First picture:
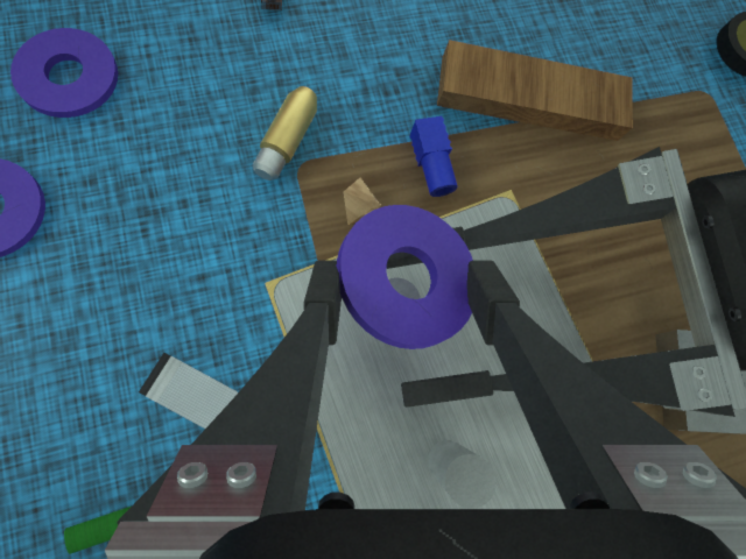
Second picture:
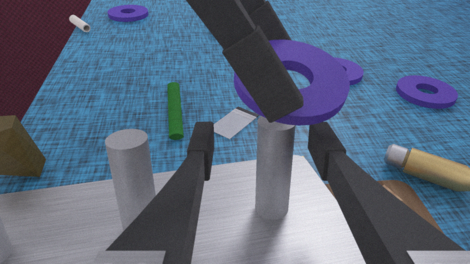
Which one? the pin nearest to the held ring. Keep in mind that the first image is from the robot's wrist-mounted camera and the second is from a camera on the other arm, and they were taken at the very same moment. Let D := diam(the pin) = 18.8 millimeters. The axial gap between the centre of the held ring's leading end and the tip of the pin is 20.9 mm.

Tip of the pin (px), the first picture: (396, 301)
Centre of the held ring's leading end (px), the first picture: (405, 277)
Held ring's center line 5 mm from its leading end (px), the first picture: (411, 272)
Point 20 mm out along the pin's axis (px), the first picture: (399, 291)
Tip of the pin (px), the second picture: (276, 121)
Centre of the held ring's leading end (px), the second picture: (289, 83)
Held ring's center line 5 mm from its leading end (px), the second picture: (291, 75)
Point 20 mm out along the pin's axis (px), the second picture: (278, 83)
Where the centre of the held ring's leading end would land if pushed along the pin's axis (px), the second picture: (286, 124)
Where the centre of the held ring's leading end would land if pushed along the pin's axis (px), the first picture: (402, 288)
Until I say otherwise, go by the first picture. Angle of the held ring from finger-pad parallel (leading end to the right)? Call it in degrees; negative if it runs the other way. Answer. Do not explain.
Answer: -19
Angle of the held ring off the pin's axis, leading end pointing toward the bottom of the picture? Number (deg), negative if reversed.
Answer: 8
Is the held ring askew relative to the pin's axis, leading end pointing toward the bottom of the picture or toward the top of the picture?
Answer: Down
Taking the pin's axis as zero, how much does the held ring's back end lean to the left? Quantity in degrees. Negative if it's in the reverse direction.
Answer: -19
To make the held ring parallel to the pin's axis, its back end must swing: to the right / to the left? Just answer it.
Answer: Left
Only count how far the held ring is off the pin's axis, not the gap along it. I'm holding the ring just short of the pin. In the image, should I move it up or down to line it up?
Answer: down
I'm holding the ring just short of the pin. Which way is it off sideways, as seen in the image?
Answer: Right.
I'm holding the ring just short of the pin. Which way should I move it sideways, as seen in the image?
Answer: Left.
